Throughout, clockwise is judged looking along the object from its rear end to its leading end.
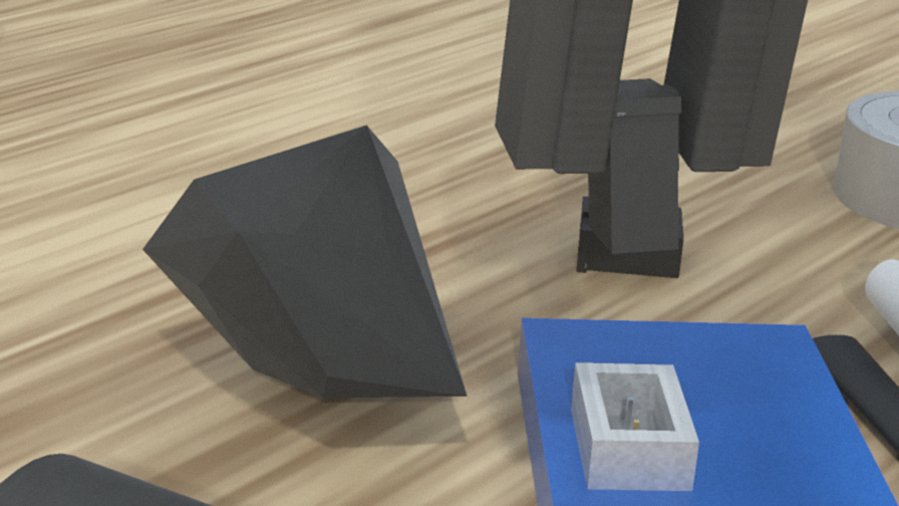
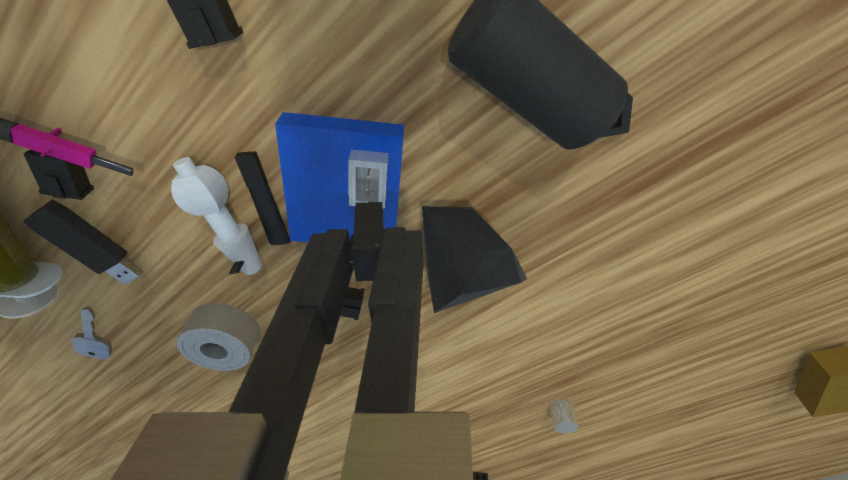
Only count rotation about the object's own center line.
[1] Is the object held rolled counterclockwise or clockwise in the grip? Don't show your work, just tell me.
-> clockwise
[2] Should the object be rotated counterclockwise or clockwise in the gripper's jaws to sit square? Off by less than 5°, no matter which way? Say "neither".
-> counterclockwise
